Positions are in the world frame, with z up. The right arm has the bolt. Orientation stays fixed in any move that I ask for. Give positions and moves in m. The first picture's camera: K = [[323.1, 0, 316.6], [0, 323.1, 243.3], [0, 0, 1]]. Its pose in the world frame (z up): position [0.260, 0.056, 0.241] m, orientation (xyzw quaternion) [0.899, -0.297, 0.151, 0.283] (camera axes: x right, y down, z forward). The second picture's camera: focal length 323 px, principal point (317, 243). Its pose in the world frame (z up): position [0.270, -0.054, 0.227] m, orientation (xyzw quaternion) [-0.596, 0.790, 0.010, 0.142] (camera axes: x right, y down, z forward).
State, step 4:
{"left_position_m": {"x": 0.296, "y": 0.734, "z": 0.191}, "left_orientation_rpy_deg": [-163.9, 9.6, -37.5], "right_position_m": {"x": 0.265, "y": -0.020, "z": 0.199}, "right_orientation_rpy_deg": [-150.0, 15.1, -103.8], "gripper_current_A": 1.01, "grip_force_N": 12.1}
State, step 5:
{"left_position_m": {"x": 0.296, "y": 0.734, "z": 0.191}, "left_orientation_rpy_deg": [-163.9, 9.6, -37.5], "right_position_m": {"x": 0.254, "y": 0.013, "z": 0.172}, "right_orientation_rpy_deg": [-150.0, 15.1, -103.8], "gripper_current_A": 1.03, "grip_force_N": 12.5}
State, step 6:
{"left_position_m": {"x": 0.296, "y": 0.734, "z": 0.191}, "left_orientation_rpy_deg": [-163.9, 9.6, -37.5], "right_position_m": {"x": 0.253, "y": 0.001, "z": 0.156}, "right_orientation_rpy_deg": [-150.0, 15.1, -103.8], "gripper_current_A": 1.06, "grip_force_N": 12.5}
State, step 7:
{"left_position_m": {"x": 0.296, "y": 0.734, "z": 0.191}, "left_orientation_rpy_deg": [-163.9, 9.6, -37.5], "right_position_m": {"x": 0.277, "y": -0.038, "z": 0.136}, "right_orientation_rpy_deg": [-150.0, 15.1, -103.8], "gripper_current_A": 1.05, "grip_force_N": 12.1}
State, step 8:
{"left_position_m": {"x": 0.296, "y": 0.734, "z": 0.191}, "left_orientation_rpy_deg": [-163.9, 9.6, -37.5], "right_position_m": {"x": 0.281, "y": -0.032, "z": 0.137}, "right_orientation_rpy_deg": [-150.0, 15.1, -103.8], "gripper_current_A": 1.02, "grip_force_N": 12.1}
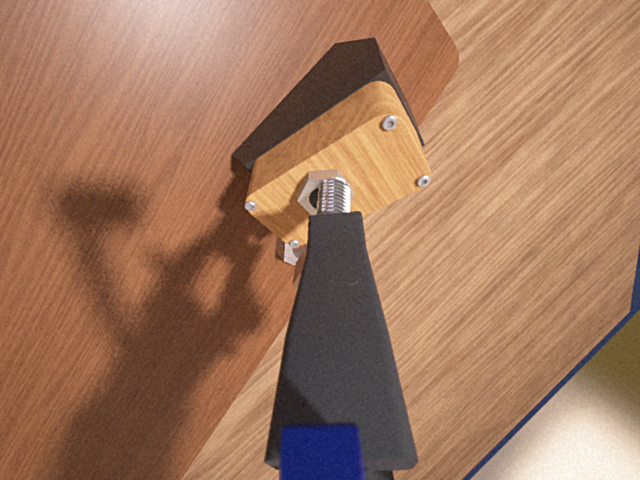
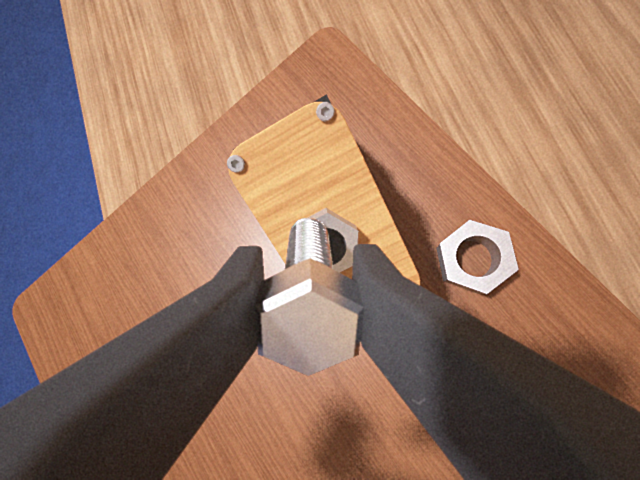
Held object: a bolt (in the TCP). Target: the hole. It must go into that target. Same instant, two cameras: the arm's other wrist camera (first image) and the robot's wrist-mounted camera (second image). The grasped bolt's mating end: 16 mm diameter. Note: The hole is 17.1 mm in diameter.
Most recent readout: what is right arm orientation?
[-150.0, 15.1, -103.8]
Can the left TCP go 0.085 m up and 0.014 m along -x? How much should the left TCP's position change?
{"x": -0.014, "y": 0.000, "z": 0.085}
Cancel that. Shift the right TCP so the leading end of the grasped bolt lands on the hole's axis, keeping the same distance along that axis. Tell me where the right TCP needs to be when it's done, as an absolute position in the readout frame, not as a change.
{"x": 0.275, "y": -0.037, "z": 0.132}
